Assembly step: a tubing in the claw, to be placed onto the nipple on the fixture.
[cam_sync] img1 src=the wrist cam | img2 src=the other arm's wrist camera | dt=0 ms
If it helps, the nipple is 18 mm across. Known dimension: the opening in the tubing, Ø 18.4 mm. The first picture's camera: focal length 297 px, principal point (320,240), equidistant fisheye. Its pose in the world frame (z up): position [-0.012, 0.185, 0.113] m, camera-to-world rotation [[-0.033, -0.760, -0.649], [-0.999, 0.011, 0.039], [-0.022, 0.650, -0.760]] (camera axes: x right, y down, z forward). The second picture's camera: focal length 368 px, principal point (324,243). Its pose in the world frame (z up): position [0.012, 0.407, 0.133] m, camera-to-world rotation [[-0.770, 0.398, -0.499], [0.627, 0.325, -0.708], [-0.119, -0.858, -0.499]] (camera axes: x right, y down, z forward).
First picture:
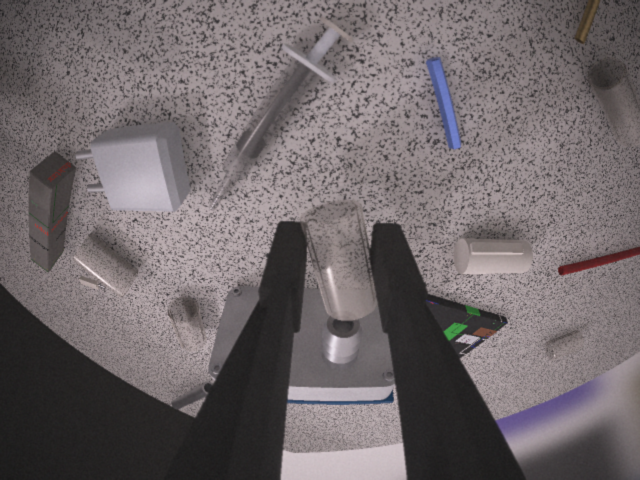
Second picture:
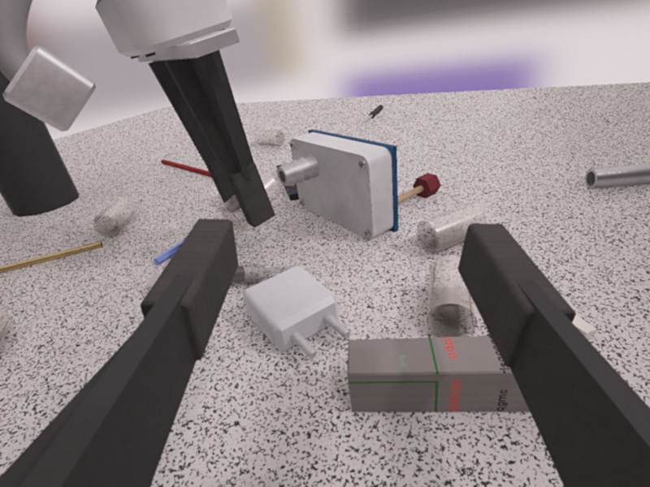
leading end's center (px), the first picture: (352,303)
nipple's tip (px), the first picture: (343,324)
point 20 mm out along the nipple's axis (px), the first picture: (346,294)
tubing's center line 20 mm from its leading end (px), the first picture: (342,261)
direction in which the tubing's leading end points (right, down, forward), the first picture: [0.23, 0.88, 0.41]
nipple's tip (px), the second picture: (282,176)
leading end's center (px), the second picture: (269,184)
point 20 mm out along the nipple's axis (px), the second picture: (258,185)
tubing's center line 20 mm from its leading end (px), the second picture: (251,201)
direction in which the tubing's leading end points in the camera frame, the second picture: [0.56, -0.67, 0.49]
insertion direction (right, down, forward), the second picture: [0.79, -0.38, 0.47]
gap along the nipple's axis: 10.0 mm
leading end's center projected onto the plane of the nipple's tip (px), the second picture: (280,180)
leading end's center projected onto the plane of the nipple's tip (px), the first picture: (350,317)
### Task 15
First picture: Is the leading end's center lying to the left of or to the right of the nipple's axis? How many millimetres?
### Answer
right, 2.4 mm
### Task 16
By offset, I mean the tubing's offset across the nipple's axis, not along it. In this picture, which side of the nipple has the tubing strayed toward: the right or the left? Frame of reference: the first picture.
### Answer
It has strayed toward the right.
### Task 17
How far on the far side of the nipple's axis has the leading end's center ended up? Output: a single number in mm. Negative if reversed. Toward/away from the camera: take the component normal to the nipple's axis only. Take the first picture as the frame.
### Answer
3.9
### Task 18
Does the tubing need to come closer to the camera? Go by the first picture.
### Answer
Yes.
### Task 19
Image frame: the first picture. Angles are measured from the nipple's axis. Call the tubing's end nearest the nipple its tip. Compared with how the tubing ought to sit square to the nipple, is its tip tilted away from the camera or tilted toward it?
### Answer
Toward it
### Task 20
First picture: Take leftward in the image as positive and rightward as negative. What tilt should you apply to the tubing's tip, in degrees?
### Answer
16°
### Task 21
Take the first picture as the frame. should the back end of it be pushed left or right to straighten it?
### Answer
right
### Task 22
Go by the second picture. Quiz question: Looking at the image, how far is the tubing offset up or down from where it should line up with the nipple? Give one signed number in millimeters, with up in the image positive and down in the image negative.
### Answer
-2.2 mm
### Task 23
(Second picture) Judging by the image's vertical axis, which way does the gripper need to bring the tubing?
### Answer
Up
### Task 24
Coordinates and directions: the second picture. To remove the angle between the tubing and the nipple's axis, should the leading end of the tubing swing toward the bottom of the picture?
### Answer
yes
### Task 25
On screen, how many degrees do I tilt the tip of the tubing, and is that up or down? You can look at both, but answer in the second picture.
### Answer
19°, down
